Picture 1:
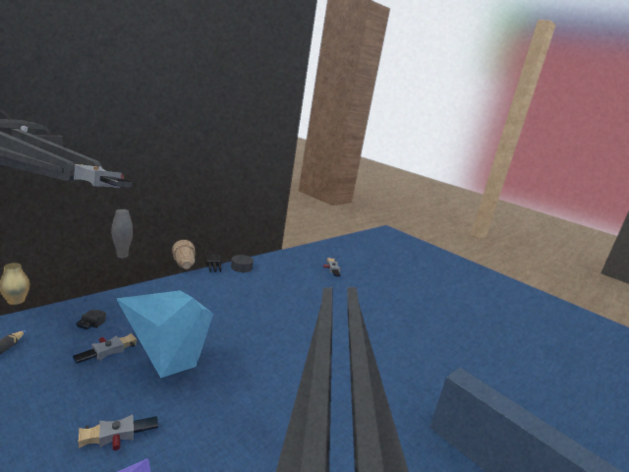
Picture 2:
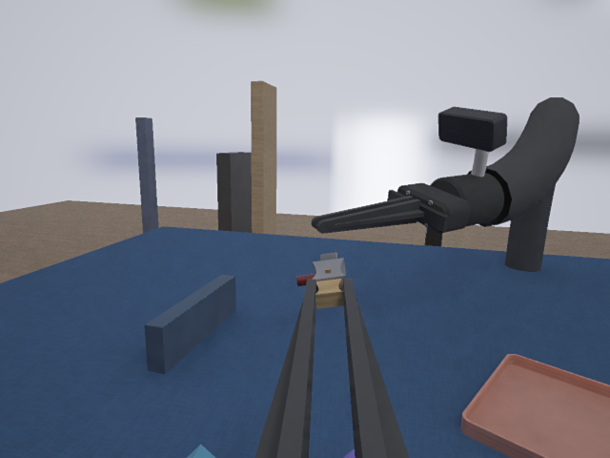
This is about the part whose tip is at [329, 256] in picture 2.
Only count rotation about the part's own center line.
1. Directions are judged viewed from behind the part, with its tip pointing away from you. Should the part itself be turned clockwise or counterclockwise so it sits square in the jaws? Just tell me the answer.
Clockwise

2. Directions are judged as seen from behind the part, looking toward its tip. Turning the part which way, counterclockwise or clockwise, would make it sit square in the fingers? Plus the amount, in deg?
Clockwise, 7.6 degrees

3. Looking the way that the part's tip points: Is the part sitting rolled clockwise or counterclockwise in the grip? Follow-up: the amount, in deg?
Counterclockwise, 7.6 degrees

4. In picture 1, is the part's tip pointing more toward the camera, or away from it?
Toward

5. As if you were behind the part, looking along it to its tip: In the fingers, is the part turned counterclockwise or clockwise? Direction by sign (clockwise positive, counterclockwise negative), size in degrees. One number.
-7.6
